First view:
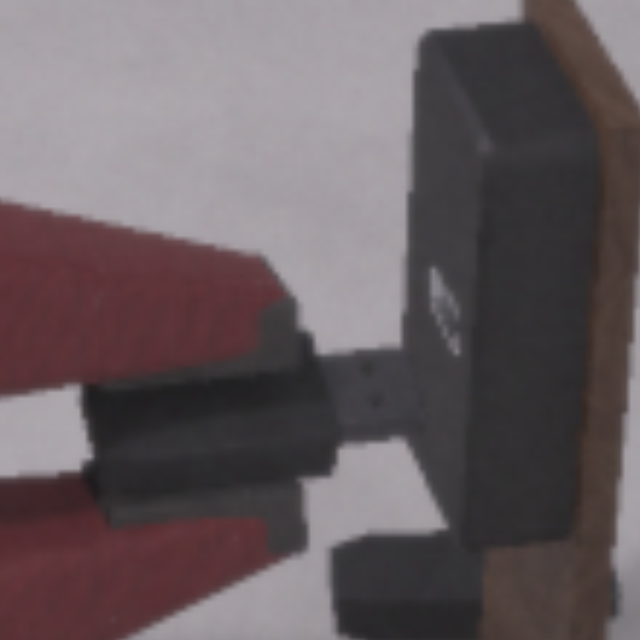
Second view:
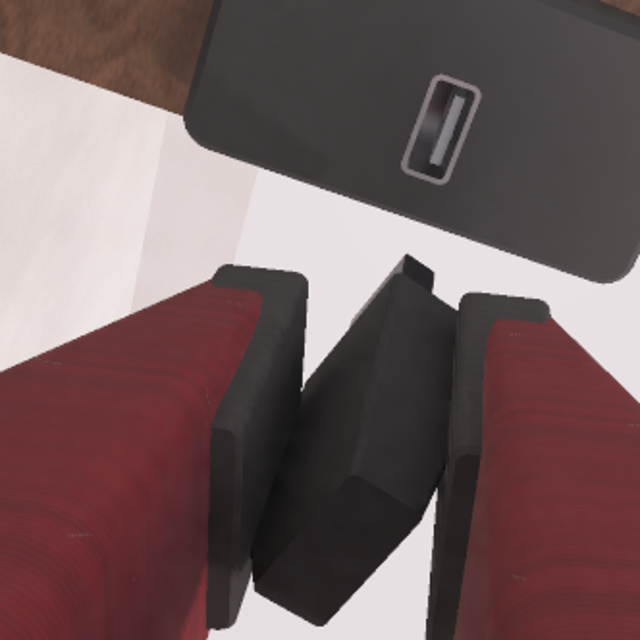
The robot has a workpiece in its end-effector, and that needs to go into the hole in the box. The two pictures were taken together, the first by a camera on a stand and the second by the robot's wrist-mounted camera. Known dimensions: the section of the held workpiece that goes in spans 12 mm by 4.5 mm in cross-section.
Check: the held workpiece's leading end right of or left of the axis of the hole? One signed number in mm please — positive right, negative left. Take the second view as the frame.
-2.0
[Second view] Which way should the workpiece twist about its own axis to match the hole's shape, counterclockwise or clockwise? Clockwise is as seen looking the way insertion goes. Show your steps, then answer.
Across its tip, its midline runs from (378, 286) to (407, 306)
Matched to the hole, that would run from (375, 291) to (410, 302)
So it's rolled about 17° clockwise
=> counterclockwise
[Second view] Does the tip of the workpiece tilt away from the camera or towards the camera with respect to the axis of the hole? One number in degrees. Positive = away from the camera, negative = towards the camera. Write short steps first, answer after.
If it were straight, the workpiece would be seen about 29° from end-on
It's seen about 29° from end-on
Its tail end leans 29 - 29 = 0°
=> 0
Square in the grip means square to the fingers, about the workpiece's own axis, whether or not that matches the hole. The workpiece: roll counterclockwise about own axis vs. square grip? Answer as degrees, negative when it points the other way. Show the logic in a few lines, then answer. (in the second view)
Across its tip, its midline runs from (378, 286) to (407, 306)
Square in the fingers, that would run from (374, 294) to (411, 298)
So it's rolled about 31° clockwise
=> -31
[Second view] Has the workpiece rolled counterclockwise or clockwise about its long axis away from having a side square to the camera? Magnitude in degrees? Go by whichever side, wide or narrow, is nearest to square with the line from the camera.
clockwise, 25°
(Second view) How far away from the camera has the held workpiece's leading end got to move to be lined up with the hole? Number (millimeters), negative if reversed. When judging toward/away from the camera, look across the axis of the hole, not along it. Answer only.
-19.4
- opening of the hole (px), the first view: (445, 310)
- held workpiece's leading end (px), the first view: (414, 390)
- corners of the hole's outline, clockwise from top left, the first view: (433, 268), (459, 318), (457, 352), (431, 302)
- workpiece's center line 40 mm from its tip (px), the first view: (106, 428)
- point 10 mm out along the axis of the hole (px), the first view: (371, 319)
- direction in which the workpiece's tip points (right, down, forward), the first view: [0.98, -0.14, 0.13]
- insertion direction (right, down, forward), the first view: [0.98, -0.14, 0.14]
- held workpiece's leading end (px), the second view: (392, 296)
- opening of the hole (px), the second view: (440, 130)
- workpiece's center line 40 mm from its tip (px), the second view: (340, 534)
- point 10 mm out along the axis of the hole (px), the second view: (436, 156)
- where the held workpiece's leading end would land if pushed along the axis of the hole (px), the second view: (400, 262)
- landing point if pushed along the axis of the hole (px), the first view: (486, 381)
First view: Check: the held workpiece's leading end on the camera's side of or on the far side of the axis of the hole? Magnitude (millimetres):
camera's side, 16.9 mm
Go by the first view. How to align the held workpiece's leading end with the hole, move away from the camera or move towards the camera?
away
